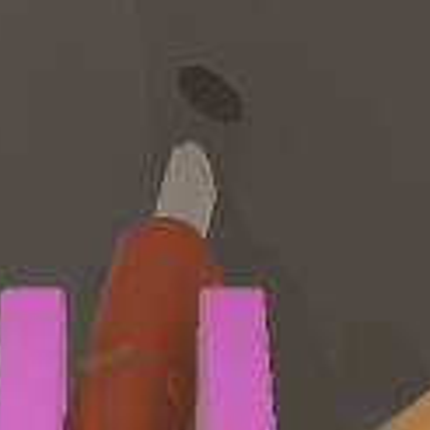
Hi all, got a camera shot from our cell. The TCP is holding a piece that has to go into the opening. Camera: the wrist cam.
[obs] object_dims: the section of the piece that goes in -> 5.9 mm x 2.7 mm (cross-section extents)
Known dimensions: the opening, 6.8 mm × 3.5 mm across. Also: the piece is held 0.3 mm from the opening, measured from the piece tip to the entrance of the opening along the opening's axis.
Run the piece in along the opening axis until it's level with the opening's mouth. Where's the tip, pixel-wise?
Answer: [197, 156]

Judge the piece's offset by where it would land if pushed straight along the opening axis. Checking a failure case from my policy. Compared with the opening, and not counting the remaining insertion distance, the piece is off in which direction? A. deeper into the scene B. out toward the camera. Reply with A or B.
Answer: A

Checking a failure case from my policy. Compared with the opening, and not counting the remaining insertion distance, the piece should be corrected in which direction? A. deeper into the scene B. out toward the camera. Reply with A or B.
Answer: B

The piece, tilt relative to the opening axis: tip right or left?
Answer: Right

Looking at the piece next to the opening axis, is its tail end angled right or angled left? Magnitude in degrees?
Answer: 7° left

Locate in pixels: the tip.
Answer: [197, 158]

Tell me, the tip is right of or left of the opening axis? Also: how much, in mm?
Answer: 0.8 mm left

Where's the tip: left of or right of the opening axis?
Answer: Left

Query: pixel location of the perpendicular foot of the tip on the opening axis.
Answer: [210, 97]

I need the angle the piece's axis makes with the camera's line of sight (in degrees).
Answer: 36

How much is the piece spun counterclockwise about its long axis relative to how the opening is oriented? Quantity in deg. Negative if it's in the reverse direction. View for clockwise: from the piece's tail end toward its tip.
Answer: -20

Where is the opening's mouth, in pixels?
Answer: [210, 95]

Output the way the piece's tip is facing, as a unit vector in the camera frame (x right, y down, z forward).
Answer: [0.18, -0.56, 0.81]

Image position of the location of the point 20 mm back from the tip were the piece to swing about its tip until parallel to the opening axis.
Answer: [191, 319]
